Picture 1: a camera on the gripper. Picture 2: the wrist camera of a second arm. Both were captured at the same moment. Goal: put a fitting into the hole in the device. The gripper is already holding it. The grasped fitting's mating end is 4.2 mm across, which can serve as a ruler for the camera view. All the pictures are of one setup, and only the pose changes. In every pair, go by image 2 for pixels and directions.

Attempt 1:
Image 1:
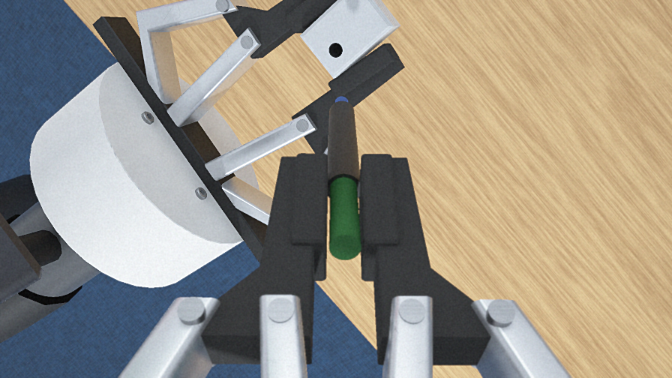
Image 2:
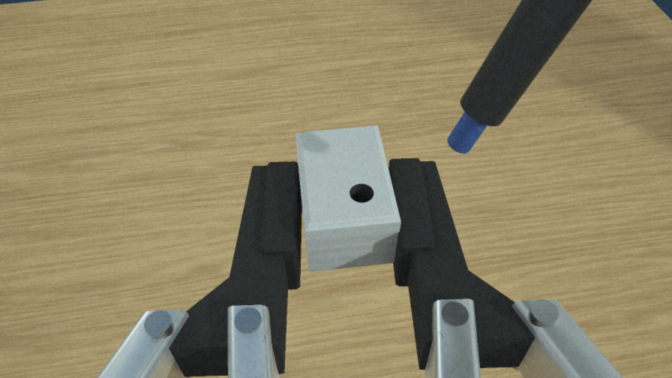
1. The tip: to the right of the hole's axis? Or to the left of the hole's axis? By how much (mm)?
15.9 mm right
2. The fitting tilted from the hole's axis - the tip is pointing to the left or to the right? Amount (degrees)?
18 degrees left
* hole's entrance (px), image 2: (361, 193)
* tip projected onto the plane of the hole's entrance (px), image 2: (443, 204)

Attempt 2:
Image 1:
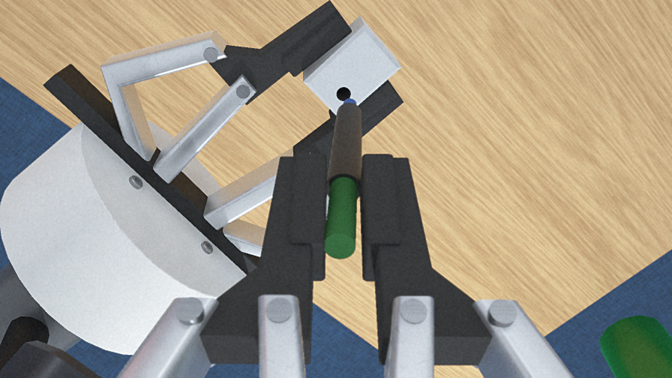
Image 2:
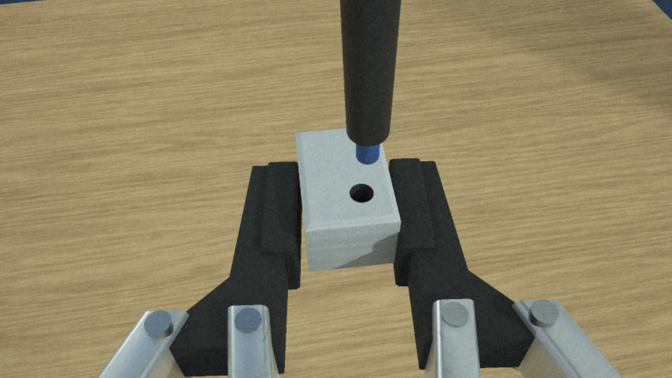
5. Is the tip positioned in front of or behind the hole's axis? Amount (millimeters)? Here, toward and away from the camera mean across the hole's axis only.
1.0 mm behind
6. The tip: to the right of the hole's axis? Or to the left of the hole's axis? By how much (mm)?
0.8 mm right
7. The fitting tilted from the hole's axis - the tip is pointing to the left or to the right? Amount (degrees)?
1 degree right
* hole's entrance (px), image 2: (361, 193)
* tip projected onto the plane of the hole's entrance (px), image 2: (365, 189)

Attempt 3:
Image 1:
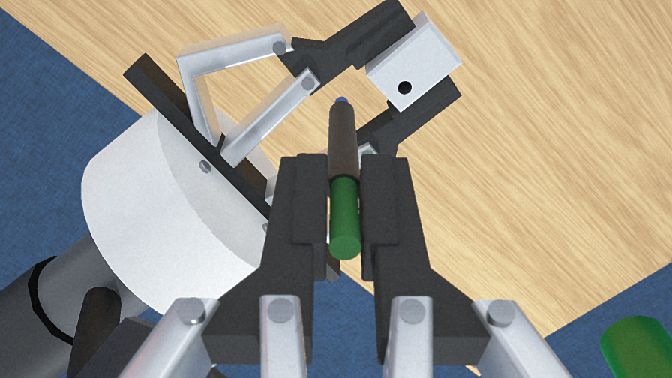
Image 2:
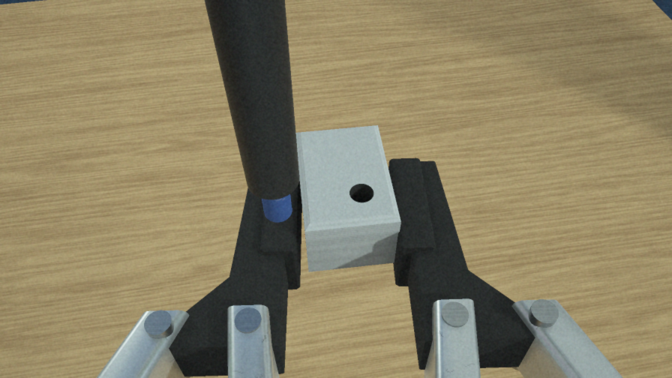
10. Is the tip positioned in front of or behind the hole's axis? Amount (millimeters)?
16.0 mm in front
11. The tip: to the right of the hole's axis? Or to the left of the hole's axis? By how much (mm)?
14.4 mm left
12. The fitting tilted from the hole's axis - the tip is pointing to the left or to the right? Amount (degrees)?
0 degrees
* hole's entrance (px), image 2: (361, 193)
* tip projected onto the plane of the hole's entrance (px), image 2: (286, 267)

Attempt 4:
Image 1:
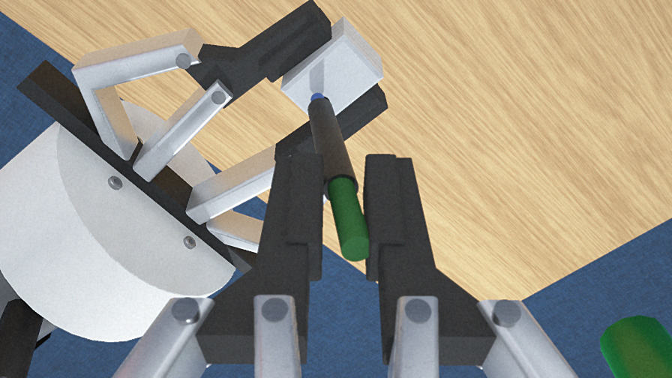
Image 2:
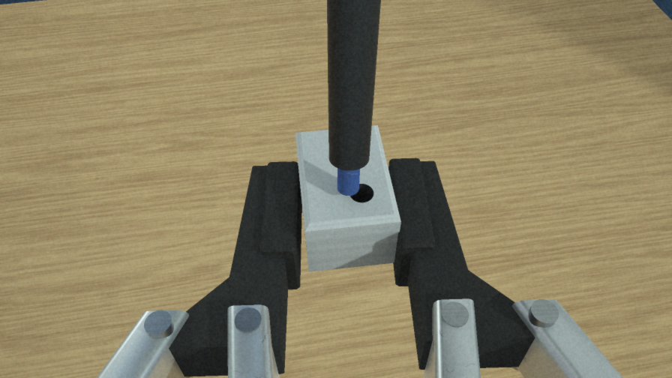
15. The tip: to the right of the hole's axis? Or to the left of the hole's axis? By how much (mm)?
2.6 mm left
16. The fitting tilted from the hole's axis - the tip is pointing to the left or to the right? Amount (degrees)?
1 degree left
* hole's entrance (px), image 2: (361, 193)
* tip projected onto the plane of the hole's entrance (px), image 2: (348, 193)

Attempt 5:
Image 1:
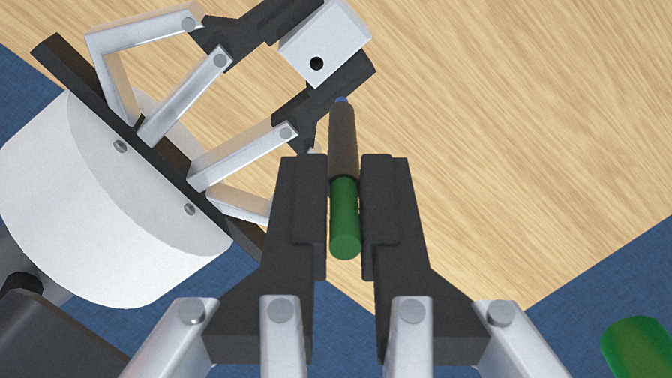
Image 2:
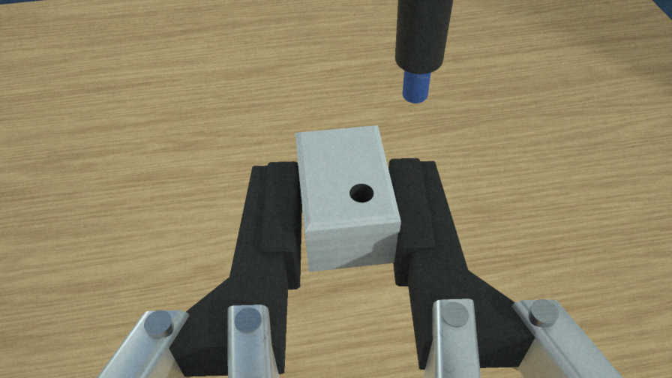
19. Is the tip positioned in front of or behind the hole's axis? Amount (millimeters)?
4.1 mm behind
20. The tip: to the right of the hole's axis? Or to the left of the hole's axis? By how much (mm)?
7.9 mm right
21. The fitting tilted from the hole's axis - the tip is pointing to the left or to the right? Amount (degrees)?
1 degree right
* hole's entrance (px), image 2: (361, 193)
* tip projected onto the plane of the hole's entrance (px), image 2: (403, 180)
